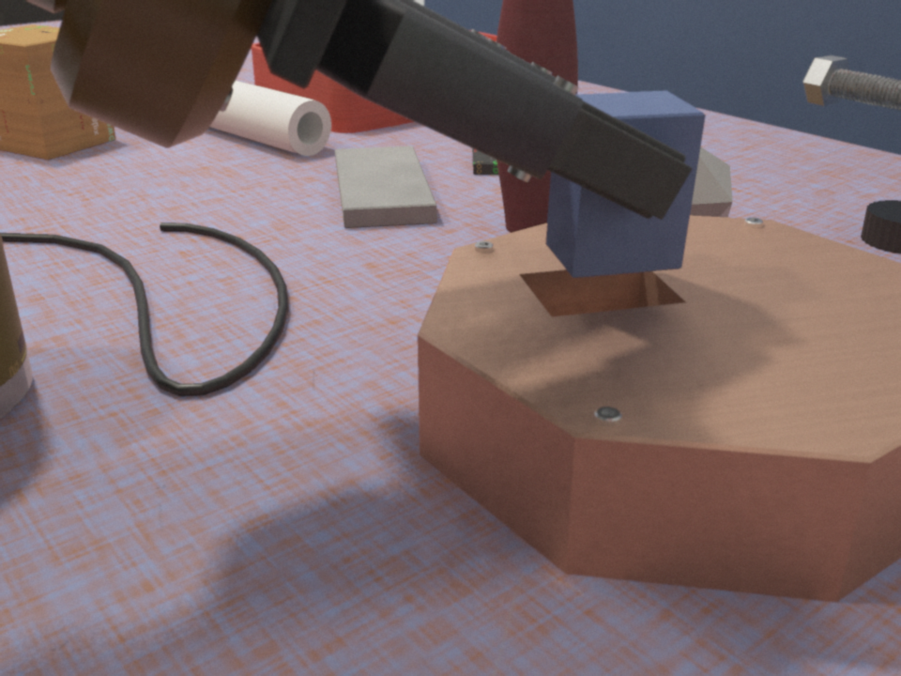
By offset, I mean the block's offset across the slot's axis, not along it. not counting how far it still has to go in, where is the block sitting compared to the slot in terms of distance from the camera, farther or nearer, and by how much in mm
farther, 1.3 mm
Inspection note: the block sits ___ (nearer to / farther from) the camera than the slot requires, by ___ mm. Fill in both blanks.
Farther from, 1.3 mm
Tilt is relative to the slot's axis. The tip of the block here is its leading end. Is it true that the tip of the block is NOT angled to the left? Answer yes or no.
no
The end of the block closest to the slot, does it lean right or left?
It leans left.
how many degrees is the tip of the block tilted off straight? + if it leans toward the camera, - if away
-2°
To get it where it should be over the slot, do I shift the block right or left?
left
